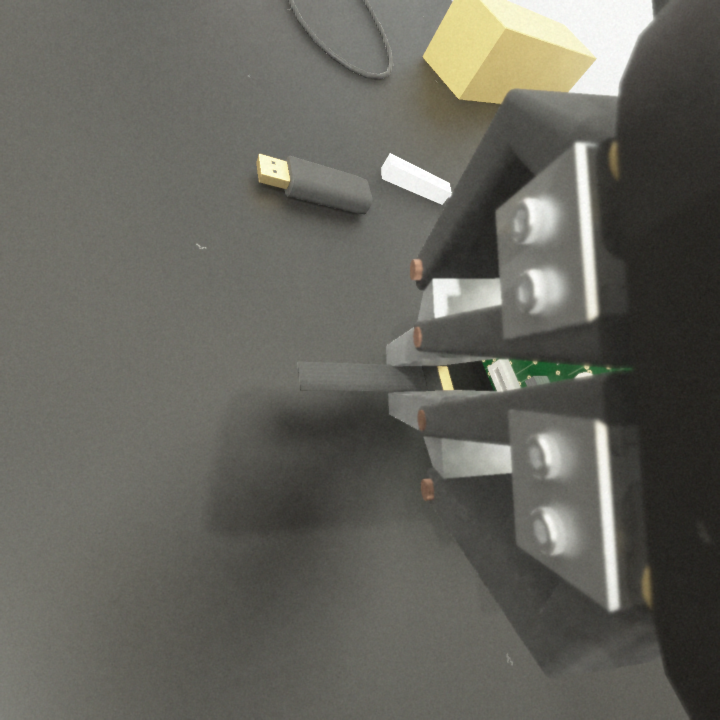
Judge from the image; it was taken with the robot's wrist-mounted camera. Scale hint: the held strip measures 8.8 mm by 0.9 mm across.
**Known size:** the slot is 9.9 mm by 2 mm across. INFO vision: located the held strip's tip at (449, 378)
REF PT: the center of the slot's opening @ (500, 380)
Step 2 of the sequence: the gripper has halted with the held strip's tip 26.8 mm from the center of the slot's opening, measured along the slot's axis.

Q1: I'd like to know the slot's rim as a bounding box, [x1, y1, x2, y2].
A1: [493, 367, 507, 394]
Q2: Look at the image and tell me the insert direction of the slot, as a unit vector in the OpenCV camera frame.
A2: [0.86, 0.00, 0.51]
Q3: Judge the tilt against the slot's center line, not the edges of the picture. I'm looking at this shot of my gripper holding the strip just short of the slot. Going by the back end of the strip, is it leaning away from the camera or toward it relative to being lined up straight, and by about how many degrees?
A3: Away from the camera, 5°
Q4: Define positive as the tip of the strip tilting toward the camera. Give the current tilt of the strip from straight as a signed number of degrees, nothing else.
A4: 5
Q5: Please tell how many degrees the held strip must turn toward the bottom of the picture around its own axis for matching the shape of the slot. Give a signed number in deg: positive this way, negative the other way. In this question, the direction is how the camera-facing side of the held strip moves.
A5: -2
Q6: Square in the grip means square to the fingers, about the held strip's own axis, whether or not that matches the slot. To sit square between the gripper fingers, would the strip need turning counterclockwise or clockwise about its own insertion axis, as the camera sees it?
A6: Clockwise
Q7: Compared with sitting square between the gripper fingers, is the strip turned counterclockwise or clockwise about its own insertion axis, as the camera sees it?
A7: Counterclockwise
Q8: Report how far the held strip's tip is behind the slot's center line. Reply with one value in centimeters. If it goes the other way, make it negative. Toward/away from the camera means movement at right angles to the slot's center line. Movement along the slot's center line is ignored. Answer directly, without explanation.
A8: -0.23
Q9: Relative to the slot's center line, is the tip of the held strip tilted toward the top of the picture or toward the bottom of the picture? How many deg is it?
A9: Down, 2°
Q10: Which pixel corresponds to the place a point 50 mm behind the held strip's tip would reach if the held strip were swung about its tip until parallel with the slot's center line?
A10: (310, 382)
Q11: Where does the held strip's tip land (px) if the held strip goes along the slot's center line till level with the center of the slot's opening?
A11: (505, 377)
